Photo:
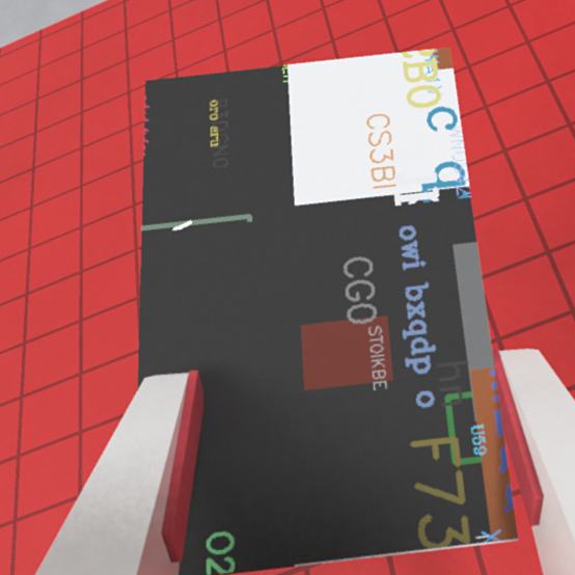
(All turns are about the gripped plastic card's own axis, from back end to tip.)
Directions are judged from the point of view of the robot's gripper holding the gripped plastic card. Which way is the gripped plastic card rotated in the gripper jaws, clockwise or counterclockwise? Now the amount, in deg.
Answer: 7.1° counterclockwise
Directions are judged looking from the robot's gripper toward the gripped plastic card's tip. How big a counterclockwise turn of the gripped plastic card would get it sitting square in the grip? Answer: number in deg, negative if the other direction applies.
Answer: -7.1
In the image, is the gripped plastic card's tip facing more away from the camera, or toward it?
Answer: Away
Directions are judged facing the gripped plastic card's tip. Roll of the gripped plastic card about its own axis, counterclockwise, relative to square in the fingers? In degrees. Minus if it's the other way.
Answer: -7.1
